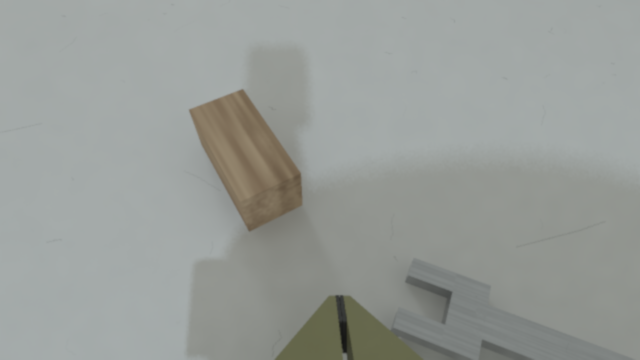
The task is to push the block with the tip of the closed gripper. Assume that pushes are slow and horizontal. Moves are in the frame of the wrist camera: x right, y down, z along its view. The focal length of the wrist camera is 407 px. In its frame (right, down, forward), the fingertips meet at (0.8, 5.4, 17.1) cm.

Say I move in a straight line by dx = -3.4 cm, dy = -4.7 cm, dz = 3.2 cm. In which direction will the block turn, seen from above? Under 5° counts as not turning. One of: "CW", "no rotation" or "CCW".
no rotation

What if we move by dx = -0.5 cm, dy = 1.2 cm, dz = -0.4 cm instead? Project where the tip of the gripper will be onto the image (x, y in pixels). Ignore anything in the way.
(327, 341)
